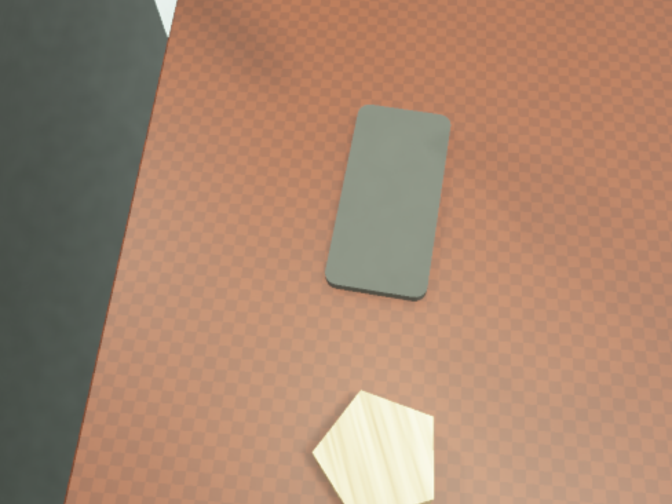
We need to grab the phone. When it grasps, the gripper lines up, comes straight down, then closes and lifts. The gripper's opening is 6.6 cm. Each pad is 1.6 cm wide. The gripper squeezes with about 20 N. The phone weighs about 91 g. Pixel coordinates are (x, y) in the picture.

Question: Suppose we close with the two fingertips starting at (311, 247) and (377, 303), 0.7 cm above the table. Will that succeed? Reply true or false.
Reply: false
